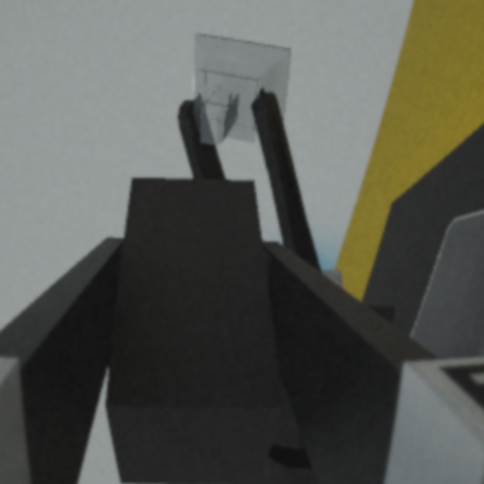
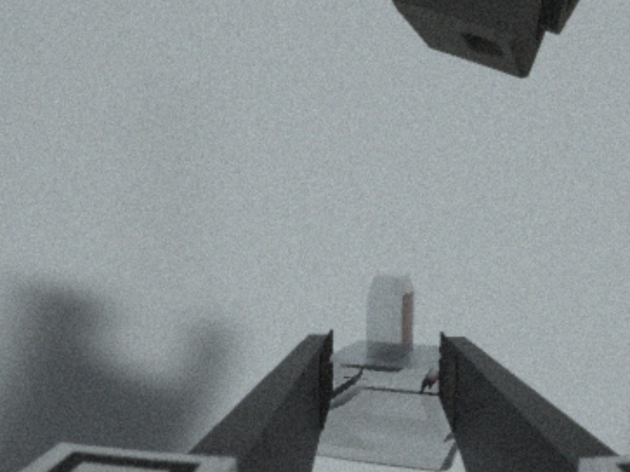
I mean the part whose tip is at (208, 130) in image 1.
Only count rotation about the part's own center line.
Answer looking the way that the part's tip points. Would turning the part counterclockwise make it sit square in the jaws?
No

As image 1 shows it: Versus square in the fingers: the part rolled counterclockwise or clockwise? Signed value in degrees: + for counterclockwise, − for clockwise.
-17.3
